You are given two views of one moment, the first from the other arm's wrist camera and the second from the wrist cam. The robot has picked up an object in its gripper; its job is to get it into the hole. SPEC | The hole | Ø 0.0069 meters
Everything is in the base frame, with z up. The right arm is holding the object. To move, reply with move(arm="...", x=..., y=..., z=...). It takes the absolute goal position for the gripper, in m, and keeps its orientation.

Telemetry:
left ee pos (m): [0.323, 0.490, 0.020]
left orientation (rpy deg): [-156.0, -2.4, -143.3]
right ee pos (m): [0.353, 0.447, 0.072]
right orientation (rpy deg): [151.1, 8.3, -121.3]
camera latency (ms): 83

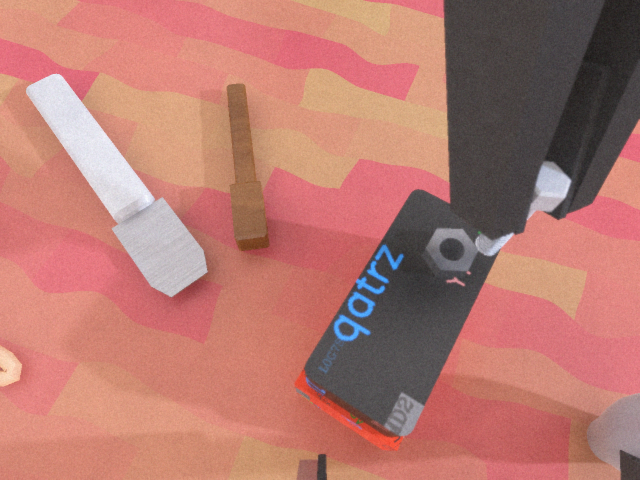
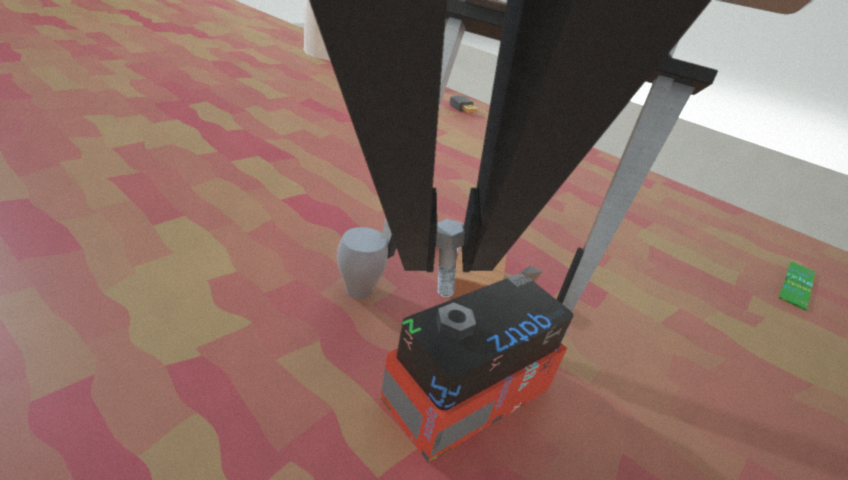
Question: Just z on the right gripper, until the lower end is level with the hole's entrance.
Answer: move(arm="right", x=0.353, y=0.447, z=0.065)

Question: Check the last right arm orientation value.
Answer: [151.1, 8.3, -121.3]

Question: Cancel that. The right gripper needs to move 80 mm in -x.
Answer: move(arm="right", x=0.273, y=0.447, z=0.072)
